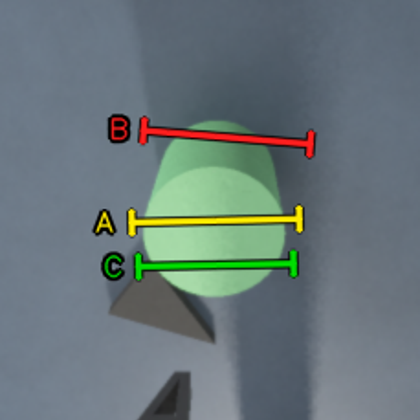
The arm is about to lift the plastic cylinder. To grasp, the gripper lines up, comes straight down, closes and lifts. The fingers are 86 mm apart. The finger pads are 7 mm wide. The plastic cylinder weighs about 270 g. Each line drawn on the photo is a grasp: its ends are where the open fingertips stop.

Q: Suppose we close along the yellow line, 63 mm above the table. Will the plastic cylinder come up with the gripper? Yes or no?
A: Yes
